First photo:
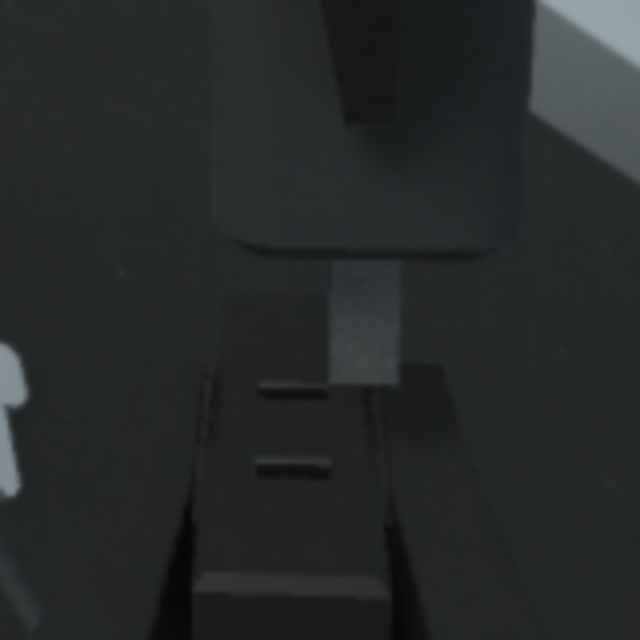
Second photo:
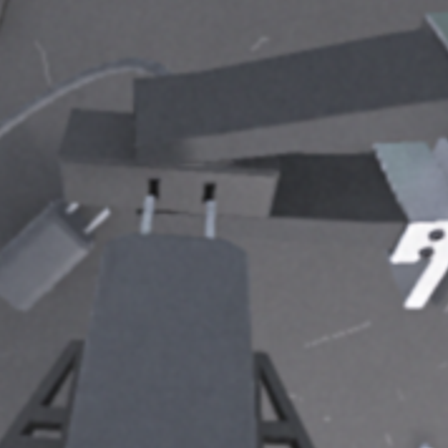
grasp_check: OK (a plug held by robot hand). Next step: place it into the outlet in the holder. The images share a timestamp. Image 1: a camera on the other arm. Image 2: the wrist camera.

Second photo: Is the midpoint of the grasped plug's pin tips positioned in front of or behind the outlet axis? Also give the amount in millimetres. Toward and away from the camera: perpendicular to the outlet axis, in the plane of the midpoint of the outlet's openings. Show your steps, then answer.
The second photo: tip at [179, 206], outlet at [181, 191]
The first photo: tip at [359, 346], outlet at [293, 427]
Let g be the gap along the axis, d the offset away from the second photo's camera, and s the offset to the right in the second photo
s ≈ 0.0 mm
In the second photo it looks 3.2 mm out along the axis: 0.78 g + 0.63 d = 3.2
In the first photo it looks 6.5 mm across the axis (right is positive): -1.0 d = 6.5
Solving: g = 9.4 mm, d = -6.5 mm
So: 6.5 mm in front
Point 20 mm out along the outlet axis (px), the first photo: [294, 246]
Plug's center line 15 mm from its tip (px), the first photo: [362, 206]
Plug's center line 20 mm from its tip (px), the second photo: [173, 294]
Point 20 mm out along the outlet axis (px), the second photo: [175, 268]
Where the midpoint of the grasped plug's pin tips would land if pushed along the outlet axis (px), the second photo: [182, 172]
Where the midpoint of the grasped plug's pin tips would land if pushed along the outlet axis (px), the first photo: [358, 429]
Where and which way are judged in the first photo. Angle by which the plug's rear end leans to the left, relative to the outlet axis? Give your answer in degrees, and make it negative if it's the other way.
0
